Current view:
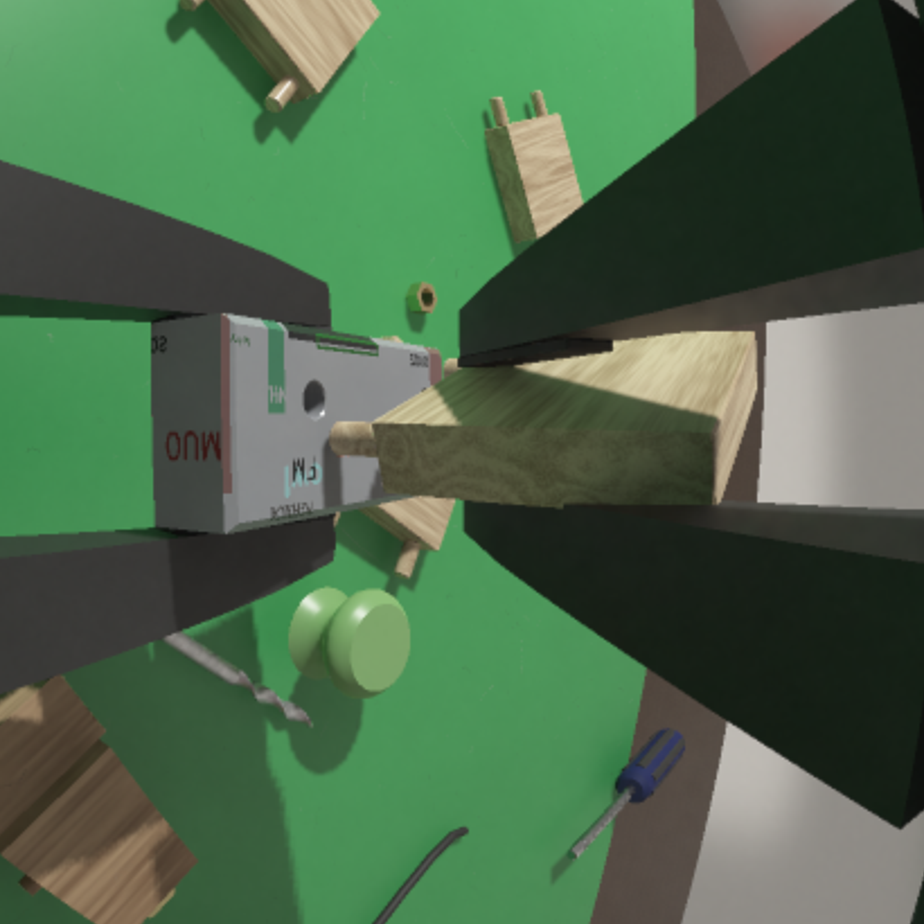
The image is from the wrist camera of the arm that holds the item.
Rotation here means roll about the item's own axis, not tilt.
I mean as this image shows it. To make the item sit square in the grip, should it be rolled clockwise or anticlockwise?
clockwise

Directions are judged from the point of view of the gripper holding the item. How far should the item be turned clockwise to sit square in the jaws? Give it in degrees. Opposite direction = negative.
19

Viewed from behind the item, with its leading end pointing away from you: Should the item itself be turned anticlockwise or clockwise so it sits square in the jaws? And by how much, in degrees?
clockwise, 19 degrees
